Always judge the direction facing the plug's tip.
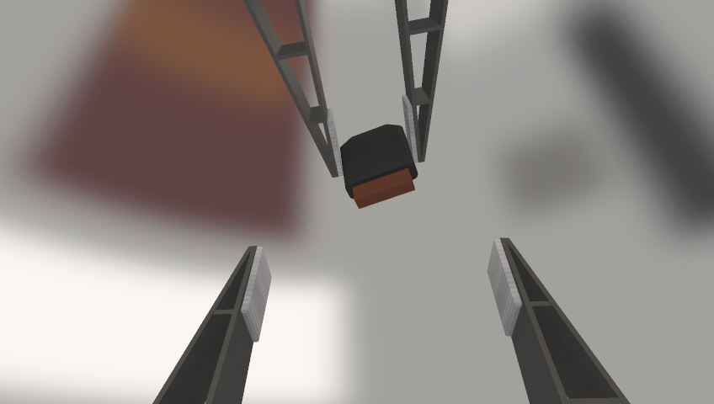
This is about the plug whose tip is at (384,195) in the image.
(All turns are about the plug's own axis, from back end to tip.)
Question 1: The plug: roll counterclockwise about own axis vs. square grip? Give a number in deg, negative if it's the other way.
11.4
